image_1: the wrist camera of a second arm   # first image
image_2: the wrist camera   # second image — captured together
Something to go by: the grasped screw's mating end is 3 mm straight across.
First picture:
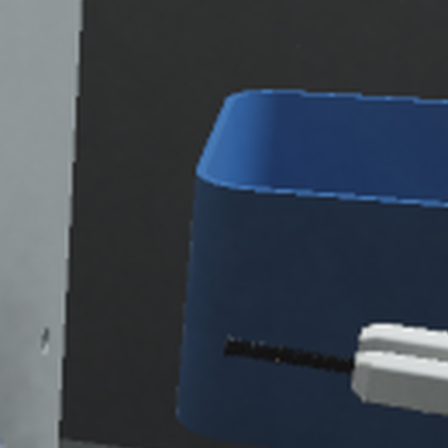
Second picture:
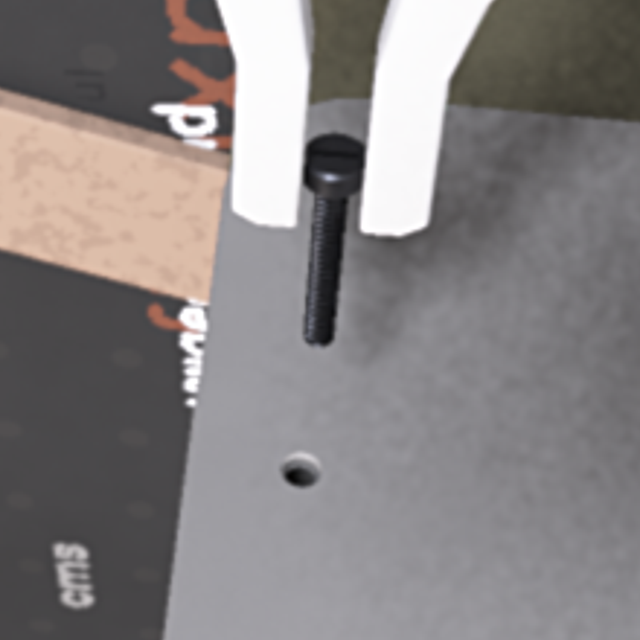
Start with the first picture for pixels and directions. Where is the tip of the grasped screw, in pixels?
(225, 346)
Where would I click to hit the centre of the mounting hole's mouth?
(45, 341)
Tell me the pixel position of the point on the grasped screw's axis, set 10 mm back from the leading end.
(297, 357)
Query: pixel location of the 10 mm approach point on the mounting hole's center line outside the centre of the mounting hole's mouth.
(110, 351)
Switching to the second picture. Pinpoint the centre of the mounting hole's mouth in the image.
(301, 470)
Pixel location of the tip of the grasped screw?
(318, 336)
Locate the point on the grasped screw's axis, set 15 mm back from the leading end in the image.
(329, 224)
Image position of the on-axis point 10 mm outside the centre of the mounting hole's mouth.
(308, 413)
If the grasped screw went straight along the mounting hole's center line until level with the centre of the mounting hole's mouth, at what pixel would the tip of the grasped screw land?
(297, 497)
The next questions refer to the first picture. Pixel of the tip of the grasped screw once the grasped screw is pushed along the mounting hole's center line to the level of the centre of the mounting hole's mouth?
(47, 320)
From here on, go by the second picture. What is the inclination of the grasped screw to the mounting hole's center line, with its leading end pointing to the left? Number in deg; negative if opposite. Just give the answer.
-2
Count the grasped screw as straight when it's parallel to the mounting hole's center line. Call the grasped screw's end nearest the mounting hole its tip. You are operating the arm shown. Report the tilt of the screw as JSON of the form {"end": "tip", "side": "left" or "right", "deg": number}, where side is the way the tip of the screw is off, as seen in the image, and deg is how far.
{"end": "tip", "side": "right", "deg": 2}
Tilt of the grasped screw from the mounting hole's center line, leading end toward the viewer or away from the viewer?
toward
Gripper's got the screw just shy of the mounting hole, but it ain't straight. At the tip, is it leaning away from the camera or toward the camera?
Toward
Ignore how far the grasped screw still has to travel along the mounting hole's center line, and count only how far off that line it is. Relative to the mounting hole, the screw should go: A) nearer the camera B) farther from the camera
B
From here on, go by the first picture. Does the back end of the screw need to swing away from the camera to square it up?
No
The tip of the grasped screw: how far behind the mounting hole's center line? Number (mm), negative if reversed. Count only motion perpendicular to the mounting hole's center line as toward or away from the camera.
-1.2
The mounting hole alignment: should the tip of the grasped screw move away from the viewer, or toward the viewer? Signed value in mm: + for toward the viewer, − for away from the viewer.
-1.2
